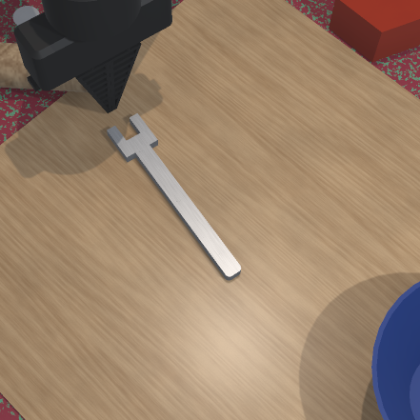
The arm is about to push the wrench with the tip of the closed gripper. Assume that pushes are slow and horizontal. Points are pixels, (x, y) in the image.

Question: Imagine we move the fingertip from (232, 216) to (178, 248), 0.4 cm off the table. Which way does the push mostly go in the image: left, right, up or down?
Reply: left

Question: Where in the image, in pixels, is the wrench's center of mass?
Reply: (171, 189)

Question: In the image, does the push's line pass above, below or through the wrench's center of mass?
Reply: Below it

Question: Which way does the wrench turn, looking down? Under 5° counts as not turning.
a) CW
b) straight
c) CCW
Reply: a
